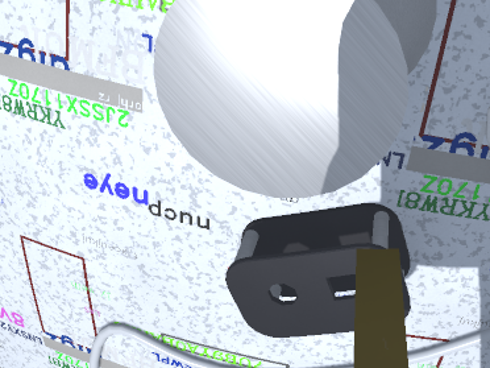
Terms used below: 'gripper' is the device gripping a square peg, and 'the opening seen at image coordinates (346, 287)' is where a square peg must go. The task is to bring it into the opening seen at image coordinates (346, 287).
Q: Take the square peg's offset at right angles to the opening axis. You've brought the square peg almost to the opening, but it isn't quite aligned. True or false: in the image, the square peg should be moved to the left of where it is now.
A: True
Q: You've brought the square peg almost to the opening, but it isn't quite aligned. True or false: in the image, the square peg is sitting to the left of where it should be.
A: False
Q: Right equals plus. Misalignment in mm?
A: 7.5 mm
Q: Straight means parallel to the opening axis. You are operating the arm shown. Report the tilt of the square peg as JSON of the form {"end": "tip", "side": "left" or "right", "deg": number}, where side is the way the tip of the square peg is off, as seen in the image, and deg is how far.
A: {"end": "tip", "side": "left", "deg": 3}
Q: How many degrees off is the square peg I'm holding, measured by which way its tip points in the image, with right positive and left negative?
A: -3°
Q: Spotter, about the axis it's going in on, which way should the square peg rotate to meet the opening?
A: Counterclockwise
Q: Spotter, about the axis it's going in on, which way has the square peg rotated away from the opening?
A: Clockwise
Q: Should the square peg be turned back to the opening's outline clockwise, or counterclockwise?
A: counterclockwise
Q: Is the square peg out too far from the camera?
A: No
